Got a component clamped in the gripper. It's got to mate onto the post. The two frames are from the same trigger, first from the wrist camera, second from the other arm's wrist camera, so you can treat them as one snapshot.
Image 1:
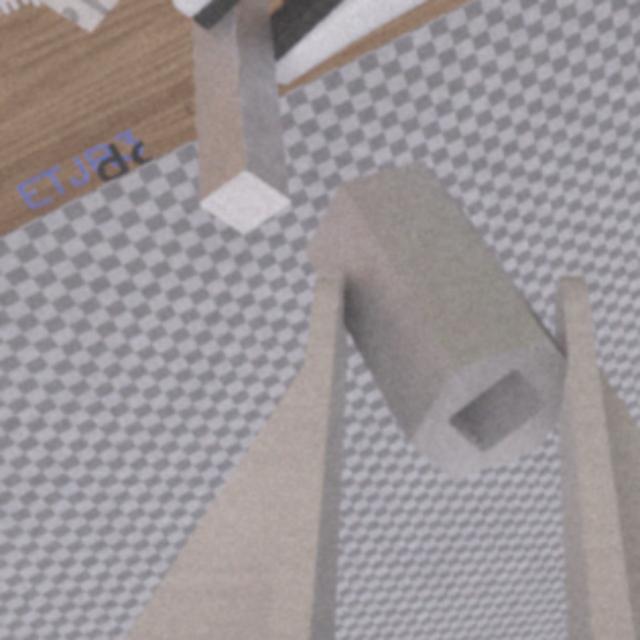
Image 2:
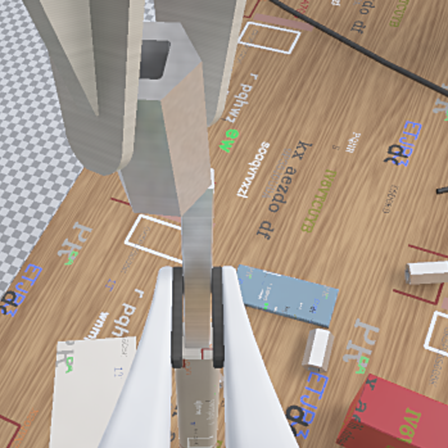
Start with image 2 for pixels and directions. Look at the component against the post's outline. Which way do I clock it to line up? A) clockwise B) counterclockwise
B

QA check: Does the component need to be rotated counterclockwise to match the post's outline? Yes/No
Yes

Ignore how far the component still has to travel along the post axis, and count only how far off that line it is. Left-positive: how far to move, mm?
-5.6 mm

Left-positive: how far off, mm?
5.6 mm

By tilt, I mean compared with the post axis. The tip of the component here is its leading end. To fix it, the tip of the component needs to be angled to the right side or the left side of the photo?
It needs to be angled to the left side.

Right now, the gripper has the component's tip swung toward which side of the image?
Right

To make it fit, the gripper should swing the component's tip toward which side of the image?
Left

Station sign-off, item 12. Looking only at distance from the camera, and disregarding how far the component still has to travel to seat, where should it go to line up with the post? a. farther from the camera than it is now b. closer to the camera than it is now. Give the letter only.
a

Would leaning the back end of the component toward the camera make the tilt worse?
Yes

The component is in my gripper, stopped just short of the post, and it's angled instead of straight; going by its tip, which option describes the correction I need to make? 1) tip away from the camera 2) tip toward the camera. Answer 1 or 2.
2

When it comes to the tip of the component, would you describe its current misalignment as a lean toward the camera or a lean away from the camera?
Away
